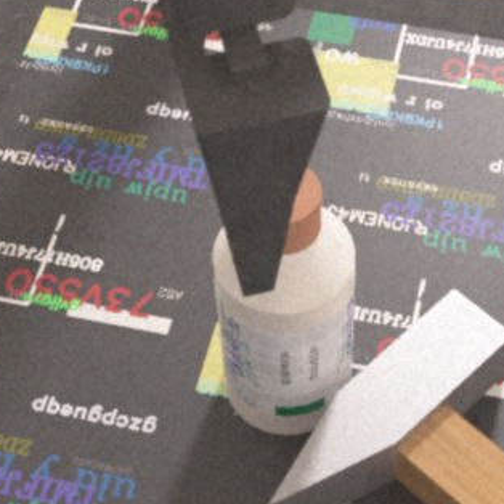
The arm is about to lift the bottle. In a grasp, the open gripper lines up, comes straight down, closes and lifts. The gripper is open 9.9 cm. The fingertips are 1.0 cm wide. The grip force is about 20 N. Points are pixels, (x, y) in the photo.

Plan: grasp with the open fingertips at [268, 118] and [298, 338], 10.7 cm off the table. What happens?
It's held firmly, and lifts cleanly.
